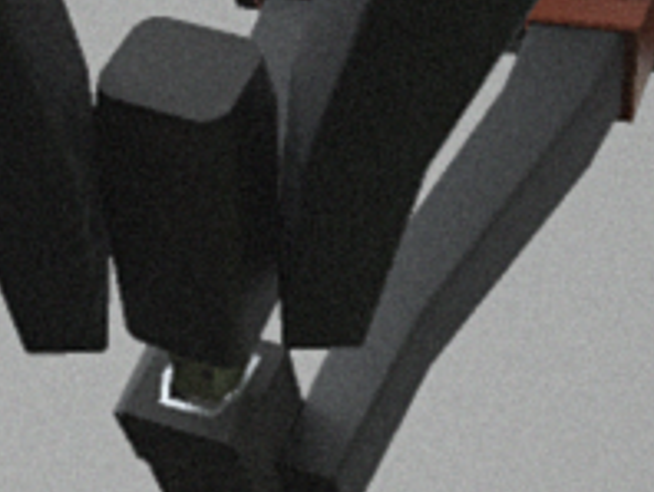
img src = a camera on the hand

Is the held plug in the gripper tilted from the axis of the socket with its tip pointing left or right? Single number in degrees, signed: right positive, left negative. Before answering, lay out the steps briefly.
Tip at (208,372)
30 mm back along its center line: (192,198)
If it were straight, that would be at (140,192)
The difference has a component of 46.2 px right
At about 10.45 px/mm, that's 46.2 / 10.45 = 4.4 mm
Its rear end leans asin(4.4 / 30) = 8° that way, so its tip points left
Answer: -8

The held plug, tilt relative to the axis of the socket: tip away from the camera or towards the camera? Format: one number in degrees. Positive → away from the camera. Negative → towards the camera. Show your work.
Tip at (208,372)
30 mm back along its center line: (192,198)
If it were straight, that would be at (140,192)
The difference has a component of 20.4 px towards the camera
At about 7.1 px/mm, that's 20.4 / 7.1 = 2.9 mm
Its rear end leans asin(2.9 / 30) = 6° that way, so its tip points away from the camera
Answer: 6

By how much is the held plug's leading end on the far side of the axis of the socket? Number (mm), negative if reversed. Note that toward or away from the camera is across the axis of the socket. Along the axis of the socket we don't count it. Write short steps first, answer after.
Tip at (208,372), socket at (204,378)
Gap along the axis ≈ 2.9 mm
Pushed straight in, it lands at (214,386)
Its miss has a component of 11.2 px towards the camera
Scale that way ≈ 6.68 px/mm
Offset = 11.2 / 6.68 = 1.7 mm
Answer: -1.7

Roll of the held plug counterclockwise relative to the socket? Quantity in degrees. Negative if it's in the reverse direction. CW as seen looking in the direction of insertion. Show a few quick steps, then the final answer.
Across its tip, its midline runs from (177,361) to (240,383)
Matched to the socket, that would run from (178,361) to (239,384)
So it's rolled about 2° counterclockwise
Answer: 2
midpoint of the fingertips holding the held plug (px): (194,297)
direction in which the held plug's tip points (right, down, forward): [0.04, 0.61, 0.79]
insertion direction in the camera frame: [0.21, 0.63, 0.75]
